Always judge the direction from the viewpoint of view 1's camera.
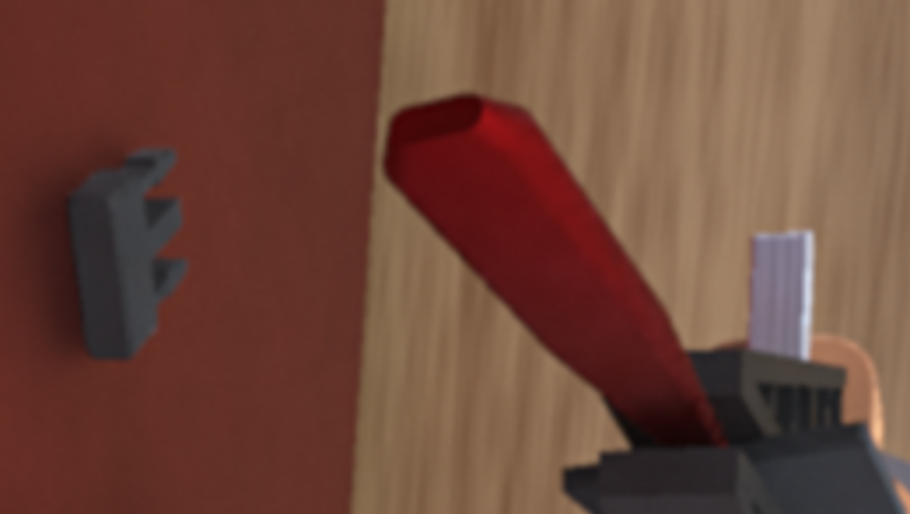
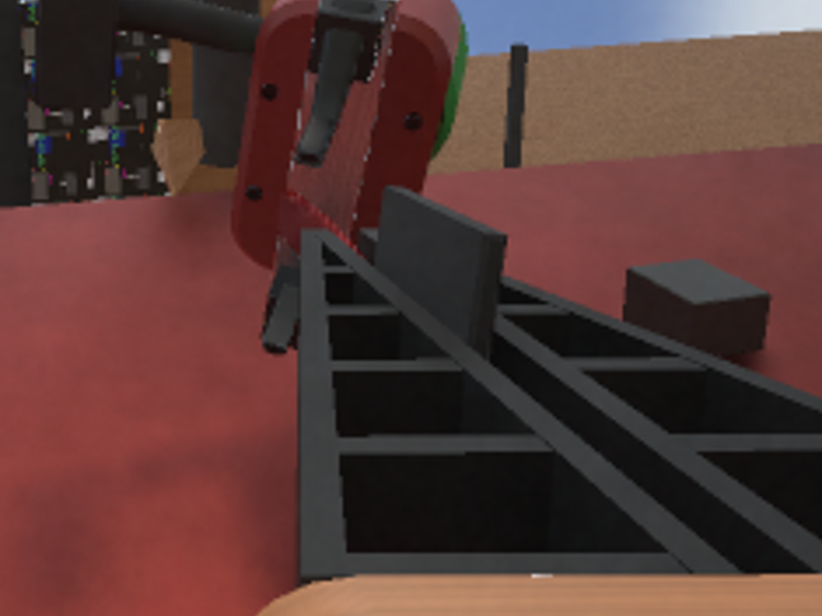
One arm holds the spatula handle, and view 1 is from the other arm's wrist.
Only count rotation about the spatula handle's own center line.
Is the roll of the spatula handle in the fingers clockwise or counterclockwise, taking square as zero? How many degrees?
Counterclockwise, 7°
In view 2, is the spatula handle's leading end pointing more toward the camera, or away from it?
Away
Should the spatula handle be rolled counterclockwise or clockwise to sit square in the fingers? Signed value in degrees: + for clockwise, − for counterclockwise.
7
